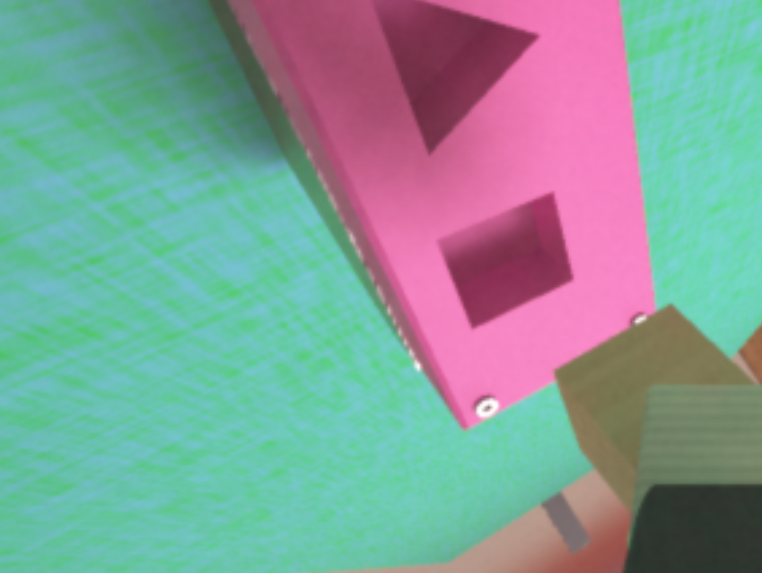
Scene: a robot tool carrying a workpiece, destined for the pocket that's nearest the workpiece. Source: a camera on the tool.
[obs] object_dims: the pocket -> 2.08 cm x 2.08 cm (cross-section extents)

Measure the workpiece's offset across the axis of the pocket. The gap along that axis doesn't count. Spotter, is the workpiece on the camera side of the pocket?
No

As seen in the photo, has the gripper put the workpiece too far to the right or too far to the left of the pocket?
It has put it too far to the right.

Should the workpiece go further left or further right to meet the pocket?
left
